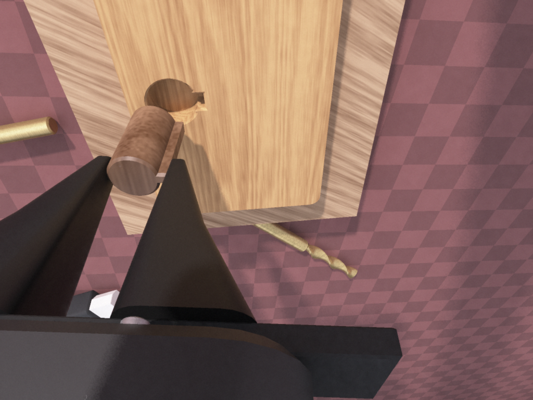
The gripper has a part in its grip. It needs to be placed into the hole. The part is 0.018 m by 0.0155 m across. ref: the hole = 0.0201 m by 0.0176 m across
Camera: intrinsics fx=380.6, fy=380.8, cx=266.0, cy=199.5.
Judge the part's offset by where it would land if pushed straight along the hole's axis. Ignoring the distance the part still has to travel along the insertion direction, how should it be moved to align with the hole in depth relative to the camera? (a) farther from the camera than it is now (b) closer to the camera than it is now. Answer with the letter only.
b
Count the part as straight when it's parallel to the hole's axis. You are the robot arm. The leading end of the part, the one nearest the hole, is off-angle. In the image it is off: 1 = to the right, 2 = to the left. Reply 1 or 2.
1
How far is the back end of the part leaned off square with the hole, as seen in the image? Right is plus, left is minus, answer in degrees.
-6°
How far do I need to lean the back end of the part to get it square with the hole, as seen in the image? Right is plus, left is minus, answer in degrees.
6°
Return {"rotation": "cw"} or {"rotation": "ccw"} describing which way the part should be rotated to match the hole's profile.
{"rotation": "ccw"}
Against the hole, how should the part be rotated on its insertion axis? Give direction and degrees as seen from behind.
Anticlockwise 3°
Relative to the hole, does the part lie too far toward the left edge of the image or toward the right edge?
It lies too far toward the left edge.
